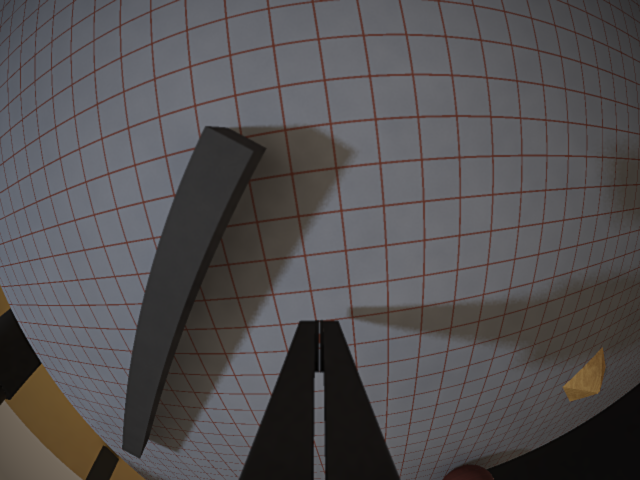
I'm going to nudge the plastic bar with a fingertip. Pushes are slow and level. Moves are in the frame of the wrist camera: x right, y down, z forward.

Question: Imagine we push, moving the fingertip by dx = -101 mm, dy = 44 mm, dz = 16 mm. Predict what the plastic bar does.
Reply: It slides along with almost no turn.
